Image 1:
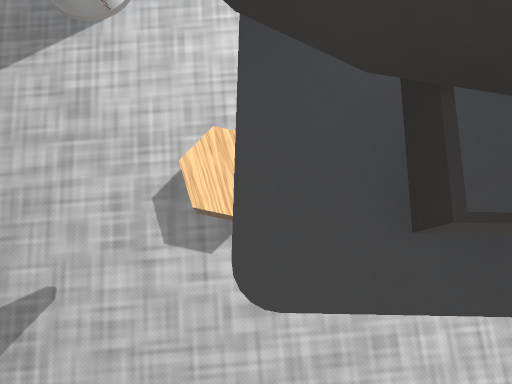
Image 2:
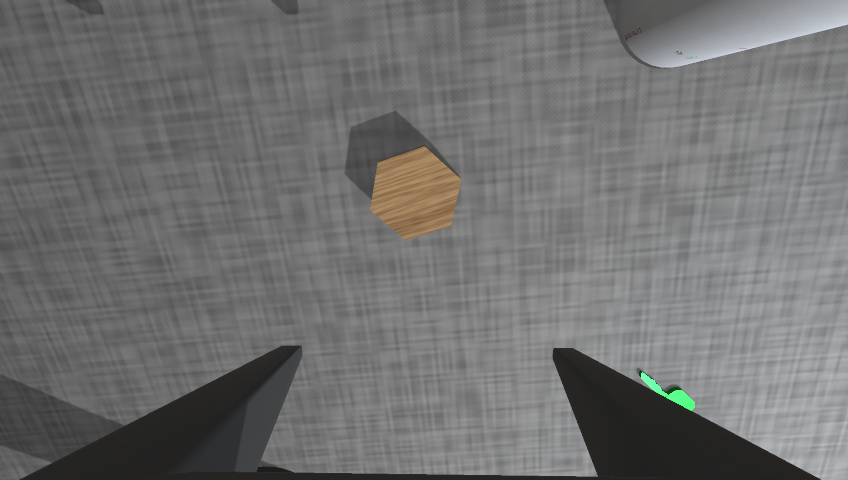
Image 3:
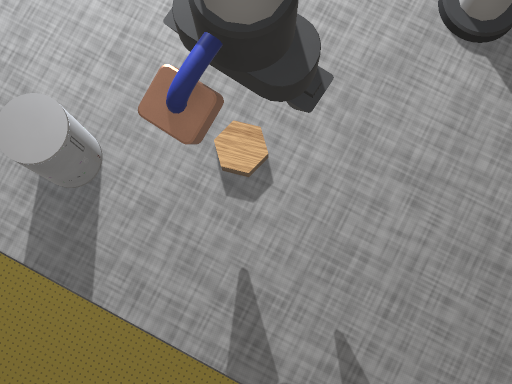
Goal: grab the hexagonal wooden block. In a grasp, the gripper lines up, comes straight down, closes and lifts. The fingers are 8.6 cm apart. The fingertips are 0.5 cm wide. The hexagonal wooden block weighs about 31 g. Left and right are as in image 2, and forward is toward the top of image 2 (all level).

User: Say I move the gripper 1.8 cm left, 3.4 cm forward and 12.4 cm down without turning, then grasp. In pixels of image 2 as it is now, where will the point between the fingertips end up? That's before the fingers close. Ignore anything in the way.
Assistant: (399, 192)

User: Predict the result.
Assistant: It's held firmly, and lifts cleanly.
